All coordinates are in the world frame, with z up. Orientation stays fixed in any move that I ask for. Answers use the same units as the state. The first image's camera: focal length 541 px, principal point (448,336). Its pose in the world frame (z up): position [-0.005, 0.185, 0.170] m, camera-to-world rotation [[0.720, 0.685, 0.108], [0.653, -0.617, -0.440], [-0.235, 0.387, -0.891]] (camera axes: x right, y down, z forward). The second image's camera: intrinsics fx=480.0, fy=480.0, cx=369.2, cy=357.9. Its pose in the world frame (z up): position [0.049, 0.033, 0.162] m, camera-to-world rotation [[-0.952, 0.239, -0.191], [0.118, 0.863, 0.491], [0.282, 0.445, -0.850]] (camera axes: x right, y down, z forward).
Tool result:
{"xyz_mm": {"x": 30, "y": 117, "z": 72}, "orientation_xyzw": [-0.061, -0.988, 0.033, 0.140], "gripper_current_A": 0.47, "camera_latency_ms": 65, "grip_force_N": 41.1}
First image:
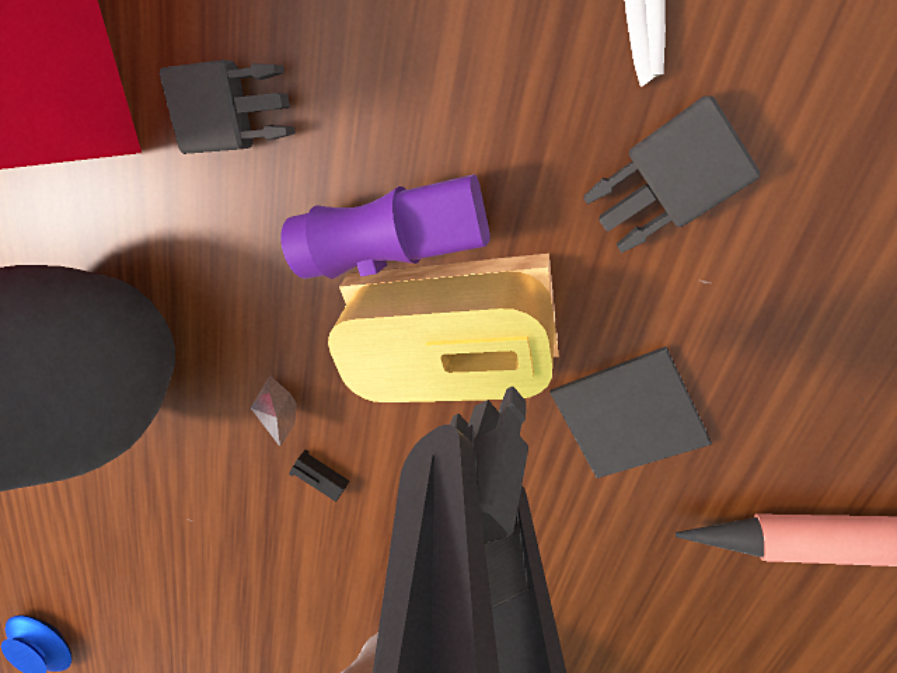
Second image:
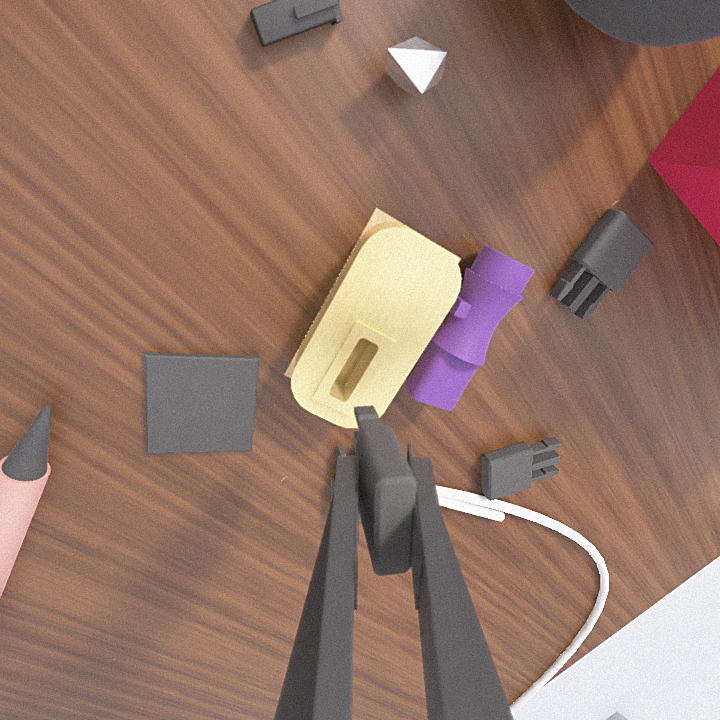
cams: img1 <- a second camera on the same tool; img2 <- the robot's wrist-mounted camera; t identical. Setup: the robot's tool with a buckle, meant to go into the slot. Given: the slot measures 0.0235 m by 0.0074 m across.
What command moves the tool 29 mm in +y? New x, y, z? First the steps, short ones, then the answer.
Now at {"x": 30, "y": 117, "z": 72}
Move by {"x": 0, "y": 29, "z": 0}
x: 30 + 0 = 30
y: 117 + 29 = 146
z: 72 + 0 = 72
Final answer: {"x": 30, "y": 146, "z": 72}
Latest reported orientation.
[-0.061, -0.988, 0.033, 0.140]
